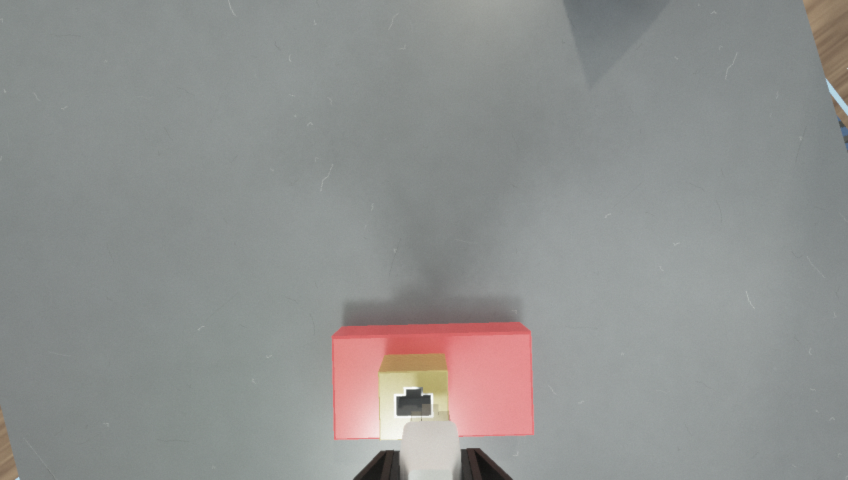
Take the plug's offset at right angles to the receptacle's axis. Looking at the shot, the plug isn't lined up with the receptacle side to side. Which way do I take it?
Left
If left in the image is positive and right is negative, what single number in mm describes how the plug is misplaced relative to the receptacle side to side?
-6 mm
